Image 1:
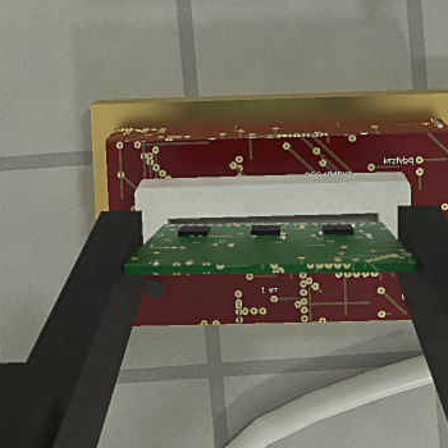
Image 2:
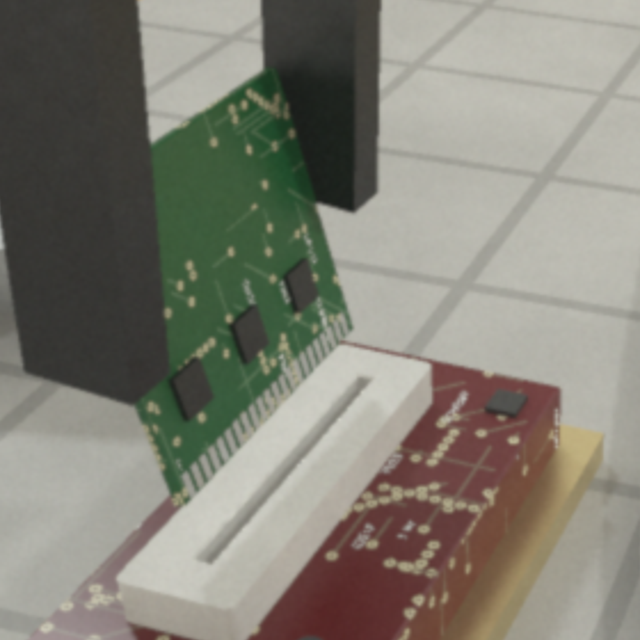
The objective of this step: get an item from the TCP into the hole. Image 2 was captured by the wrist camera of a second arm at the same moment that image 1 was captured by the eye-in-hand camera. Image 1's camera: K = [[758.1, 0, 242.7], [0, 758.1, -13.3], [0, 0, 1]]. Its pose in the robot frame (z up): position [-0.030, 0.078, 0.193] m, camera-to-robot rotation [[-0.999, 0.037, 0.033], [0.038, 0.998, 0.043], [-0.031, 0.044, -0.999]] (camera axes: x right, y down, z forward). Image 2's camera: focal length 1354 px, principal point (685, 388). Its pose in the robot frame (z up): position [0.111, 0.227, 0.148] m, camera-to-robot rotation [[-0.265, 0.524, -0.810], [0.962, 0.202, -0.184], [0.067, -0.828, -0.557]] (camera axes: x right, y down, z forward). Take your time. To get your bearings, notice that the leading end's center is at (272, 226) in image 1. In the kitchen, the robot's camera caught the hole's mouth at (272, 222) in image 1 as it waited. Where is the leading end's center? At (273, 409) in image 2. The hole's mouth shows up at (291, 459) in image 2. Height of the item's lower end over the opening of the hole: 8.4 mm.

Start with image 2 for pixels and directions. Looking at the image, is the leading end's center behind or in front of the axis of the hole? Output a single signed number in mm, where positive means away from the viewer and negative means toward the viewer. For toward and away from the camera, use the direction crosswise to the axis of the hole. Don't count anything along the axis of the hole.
1
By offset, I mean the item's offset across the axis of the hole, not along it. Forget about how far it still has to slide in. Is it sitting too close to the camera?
No
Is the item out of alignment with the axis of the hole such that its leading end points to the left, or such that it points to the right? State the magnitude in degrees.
right, 10°
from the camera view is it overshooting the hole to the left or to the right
to the left
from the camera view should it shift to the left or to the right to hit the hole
to the right
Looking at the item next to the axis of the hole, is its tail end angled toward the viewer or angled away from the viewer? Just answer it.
away
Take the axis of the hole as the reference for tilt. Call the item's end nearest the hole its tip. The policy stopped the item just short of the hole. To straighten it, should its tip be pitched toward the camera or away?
Its tip should be pitched away from the camera.
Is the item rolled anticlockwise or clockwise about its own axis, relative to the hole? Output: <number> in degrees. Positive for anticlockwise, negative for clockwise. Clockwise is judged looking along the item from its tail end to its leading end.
-1
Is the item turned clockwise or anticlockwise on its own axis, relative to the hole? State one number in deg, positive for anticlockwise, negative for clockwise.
-1
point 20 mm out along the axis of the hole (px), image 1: (273, 258)
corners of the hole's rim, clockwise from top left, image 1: (167, 219), (378, 213), (379, 225), (168, 230)
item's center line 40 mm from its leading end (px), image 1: (269, 265)
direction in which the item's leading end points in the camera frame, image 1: [0.05, 0.16, 0.99]
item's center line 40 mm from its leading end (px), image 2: (182, 147)
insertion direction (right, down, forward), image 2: [-0.07, 0.83, 0.56]
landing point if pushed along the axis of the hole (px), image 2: (278, 456)
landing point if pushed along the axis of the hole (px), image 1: (271, 213)
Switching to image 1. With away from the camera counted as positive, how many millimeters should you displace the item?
2 mm
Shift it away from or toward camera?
Away
